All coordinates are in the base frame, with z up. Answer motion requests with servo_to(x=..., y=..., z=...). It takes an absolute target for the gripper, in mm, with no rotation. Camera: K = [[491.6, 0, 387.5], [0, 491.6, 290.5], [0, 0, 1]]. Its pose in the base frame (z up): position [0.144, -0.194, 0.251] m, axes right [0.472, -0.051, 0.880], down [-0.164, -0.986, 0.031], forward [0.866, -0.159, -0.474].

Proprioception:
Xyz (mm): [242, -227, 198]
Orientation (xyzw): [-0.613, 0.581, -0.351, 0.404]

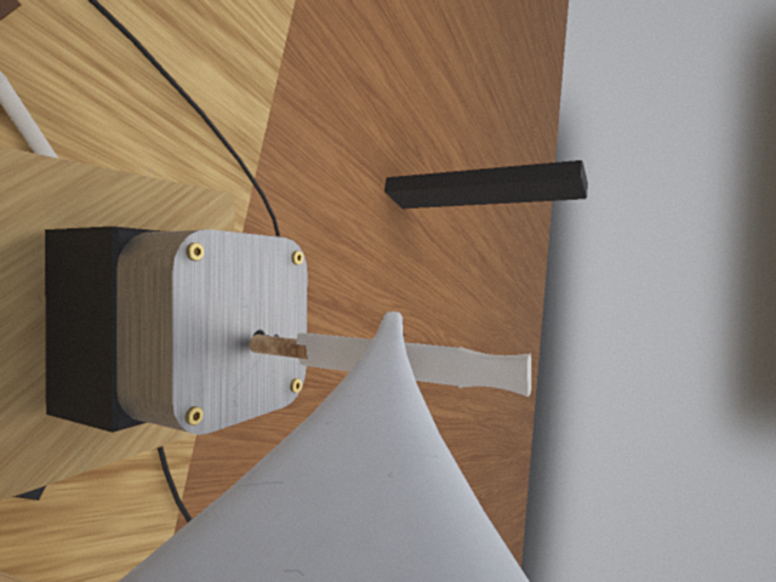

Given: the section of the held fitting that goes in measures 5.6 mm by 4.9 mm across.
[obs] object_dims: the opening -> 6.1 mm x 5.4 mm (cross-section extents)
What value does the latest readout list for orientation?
[-0.613, 0.581, -0.351, 0.404]
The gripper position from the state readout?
[242, -227, 198]
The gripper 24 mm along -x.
servo_to(x=218, y=-227, z=198)
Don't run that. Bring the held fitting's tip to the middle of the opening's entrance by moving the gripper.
servo_to(x=245, y=-227, z=196)
